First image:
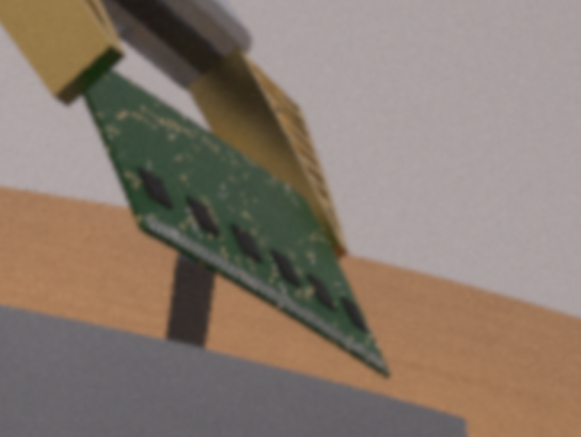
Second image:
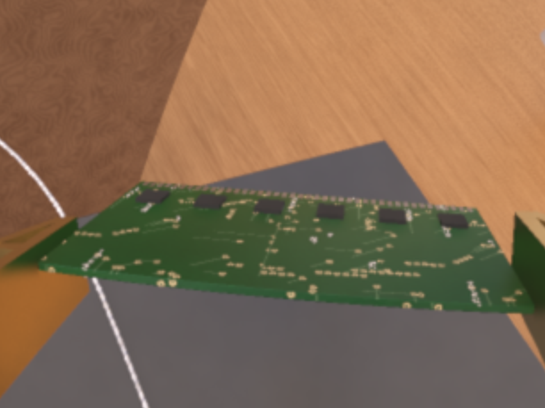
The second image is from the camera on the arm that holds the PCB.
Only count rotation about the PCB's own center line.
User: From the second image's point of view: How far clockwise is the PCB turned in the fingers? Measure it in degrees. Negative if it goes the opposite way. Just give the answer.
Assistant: 5.6
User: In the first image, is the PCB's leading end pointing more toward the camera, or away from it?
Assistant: toward
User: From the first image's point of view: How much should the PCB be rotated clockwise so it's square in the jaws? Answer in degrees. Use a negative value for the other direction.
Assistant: 5.6
